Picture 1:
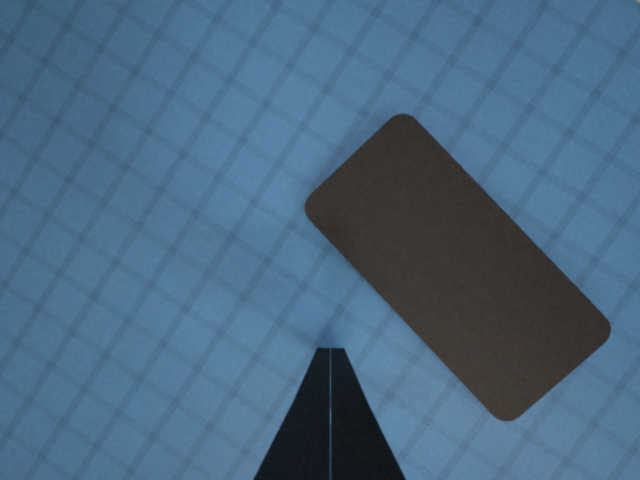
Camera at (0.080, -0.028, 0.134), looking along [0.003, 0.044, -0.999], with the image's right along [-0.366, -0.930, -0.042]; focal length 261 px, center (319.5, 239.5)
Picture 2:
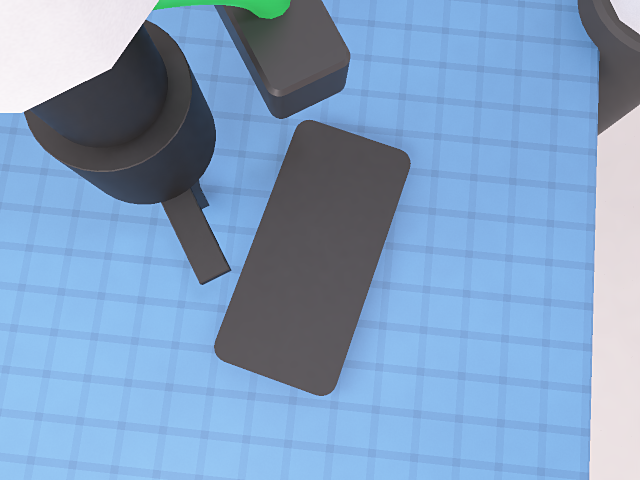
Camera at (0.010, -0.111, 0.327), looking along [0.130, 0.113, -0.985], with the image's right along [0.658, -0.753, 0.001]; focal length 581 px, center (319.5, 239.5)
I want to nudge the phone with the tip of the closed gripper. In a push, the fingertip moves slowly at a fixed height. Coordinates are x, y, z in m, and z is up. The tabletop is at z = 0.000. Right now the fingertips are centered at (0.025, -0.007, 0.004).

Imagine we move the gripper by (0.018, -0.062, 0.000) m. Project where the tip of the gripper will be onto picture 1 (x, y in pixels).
(433, 277)

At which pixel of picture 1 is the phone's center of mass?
(450, 266)

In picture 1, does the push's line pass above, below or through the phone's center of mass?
Through it

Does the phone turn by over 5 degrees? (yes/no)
no

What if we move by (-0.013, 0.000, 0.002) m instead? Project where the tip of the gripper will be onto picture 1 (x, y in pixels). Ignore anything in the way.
(340, 380)
